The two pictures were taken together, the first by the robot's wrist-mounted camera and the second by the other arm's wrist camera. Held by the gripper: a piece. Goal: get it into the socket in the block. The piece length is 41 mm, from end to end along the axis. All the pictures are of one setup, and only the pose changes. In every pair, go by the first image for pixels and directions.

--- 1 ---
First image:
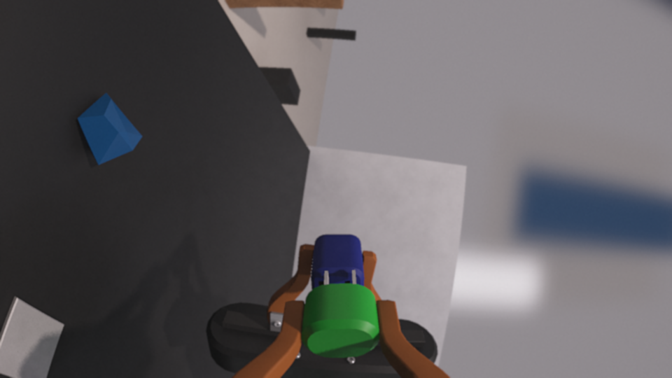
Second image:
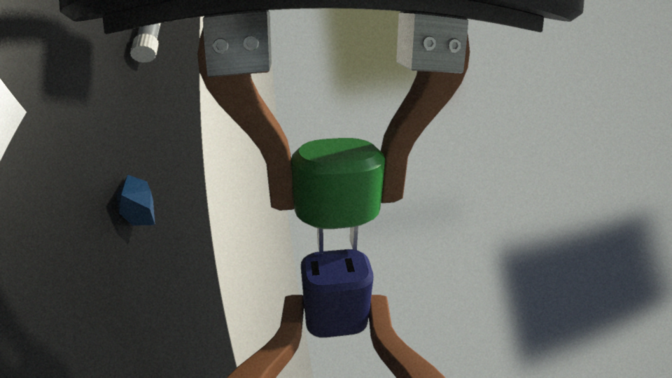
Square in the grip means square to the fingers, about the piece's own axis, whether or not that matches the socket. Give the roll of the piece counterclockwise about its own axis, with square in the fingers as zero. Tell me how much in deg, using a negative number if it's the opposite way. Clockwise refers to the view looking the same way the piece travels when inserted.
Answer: +2
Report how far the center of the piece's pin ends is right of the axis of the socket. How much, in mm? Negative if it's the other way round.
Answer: +3
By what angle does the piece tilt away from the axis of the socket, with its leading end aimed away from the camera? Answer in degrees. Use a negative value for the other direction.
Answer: 0
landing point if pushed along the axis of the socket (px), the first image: (340, 273)

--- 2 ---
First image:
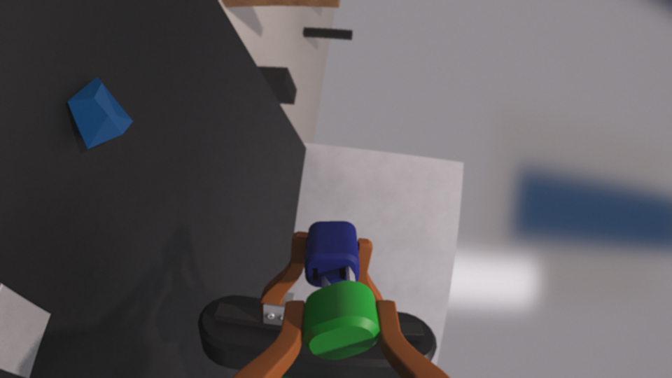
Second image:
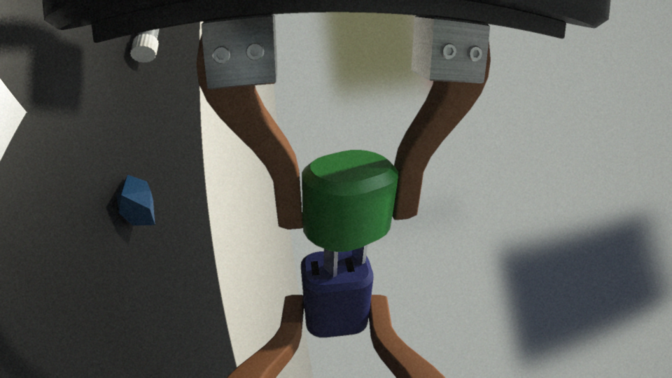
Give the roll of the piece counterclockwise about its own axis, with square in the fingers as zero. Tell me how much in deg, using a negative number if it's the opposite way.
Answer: +26
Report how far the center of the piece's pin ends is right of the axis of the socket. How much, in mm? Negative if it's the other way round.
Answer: +4
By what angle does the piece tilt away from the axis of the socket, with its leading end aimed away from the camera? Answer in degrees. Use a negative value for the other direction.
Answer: 0
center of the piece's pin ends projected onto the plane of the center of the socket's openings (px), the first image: (338, 274)

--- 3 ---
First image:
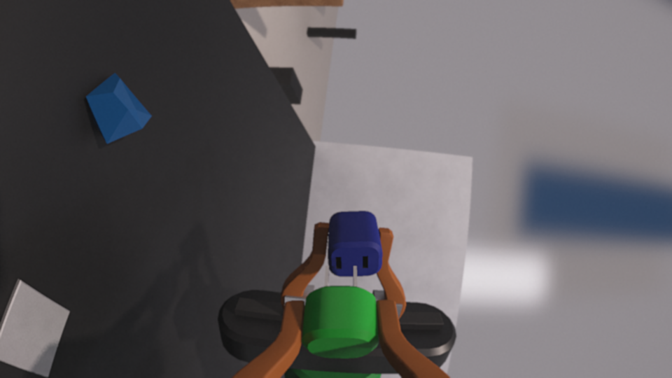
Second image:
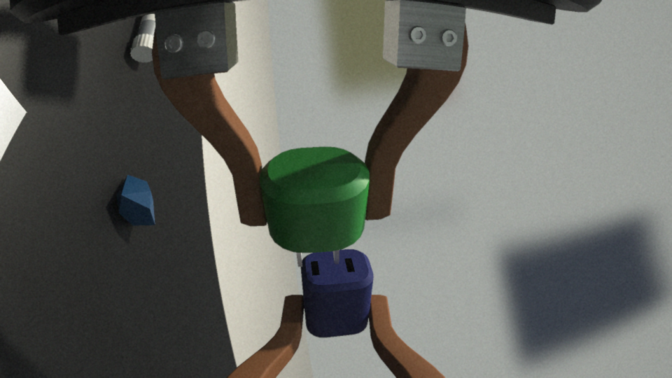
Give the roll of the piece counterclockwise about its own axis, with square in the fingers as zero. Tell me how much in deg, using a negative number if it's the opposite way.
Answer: 0
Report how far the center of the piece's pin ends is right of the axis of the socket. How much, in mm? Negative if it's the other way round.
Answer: -5
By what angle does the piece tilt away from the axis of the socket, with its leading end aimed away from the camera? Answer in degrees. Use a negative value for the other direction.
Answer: -10
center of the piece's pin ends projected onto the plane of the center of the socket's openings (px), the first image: (341, 263)
